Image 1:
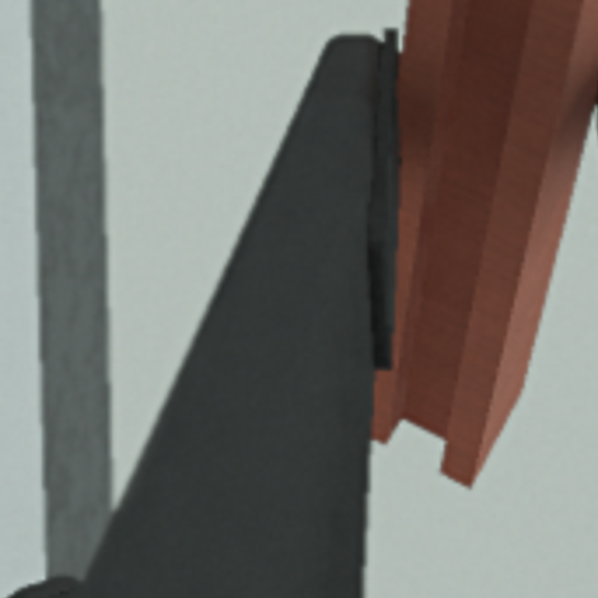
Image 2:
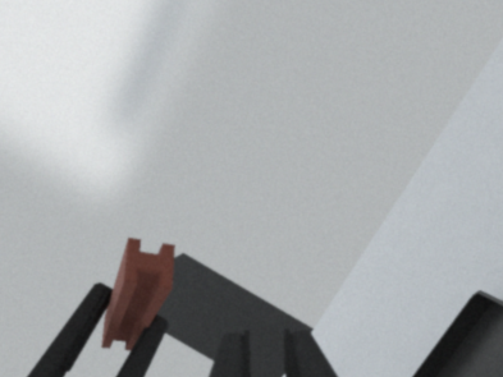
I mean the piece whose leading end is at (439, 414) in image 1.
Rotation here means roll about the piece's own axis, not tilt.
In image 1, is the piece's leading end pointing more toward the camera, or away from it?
away
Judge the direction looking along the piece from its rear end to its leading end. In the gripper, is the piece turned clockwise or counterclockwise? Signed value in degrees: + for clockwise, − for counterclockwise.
26.5
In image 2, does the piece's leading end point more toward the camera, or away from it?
toward
